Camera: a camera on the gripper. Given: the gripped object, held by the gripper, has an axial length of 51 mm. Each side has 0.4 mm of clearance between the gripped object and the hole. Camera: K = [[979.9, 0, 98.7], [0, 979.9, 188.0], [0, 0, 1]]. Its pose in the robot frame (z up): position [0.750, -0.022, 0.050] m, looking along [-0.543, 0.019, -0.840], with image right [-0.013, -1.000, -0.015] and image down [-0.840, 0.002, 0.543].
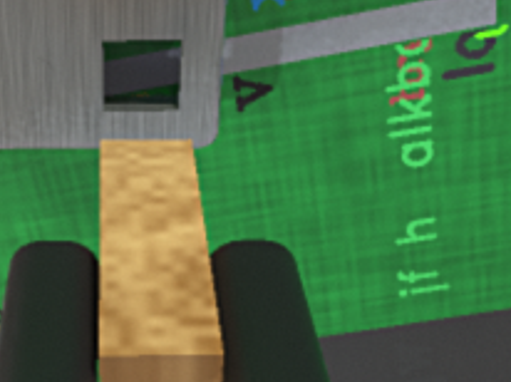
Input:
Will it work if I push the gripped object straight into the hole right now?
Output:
Yes. It's lined up and straight, so guide it straight in.
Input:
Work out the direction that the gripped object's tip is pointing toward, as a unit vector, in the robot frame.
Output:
[0.00, 0.01, -1.00]
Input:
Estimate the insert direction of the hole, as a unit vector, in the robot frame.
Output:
[0.00, 0.00, -1.00]
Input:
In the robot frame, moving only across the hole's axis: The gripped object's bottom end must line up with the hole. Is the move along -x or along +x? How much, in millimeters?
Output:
0 mm
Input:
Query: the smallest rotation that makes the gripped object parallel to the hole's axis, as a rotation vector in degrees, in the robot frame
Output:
[-1, 0, 0]
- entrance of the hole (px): [141, 76]
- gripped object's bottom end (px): [145, 178]
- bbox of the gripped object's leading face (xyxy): [100, 139, 191, 214]
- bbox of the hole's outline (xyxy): [101, 40, 182, 111]
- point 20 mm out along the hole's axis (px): [144, 125]
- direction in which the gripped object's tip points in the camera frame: [0.00, -0.54, 0.84]
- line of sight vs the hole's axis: 26°
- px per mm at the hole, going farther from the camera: 4.5
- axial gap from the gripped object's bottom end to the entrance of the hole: 37 mm
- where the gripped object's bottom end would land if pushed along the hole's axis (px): [140, 78]
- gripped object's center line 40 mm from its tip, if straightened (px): [152, 339]
